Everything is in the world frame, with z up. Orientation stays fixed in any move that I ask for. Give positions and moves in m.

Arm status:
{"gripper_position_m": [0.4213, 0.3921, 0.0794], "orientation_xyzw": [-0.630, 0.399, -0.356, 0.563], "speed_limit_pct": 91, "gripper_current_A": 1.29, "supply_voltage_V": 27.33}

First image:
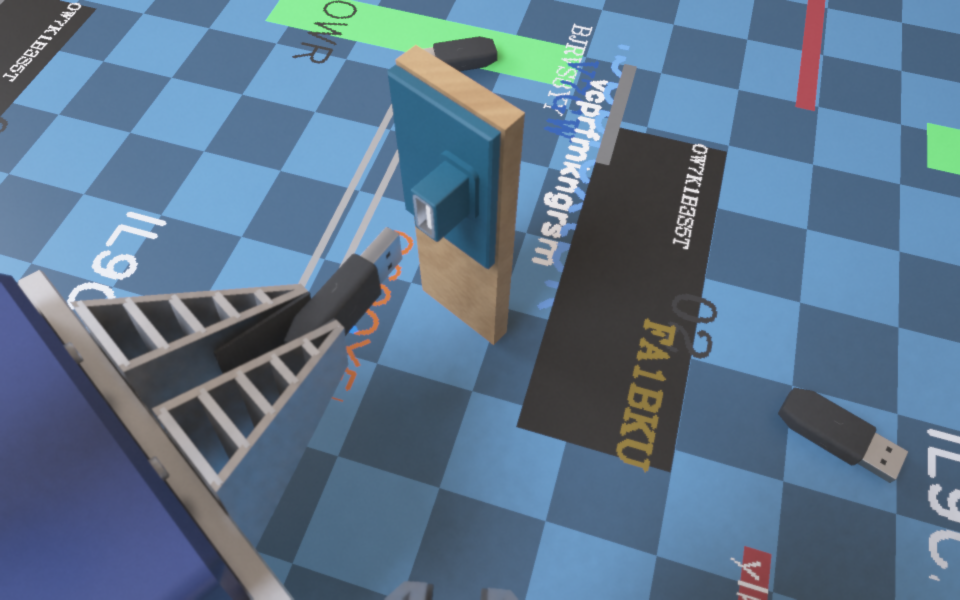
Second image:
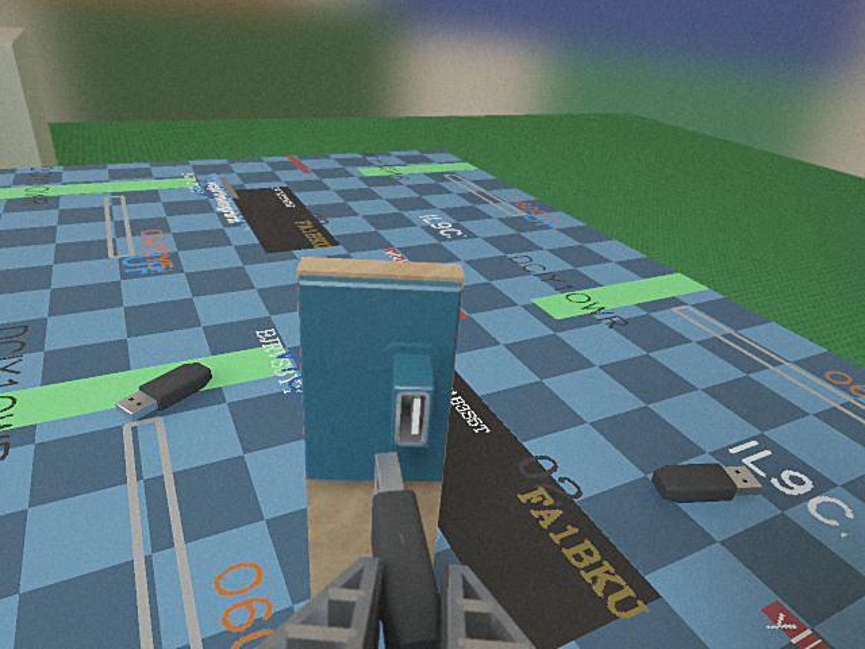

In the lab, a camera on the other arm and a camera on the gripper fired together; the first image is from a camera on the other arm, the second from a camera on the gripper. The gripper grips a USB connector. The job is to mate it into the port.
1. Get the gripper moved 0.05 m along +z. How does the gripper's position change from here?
[0.0000, 0.0000, 0.0500]
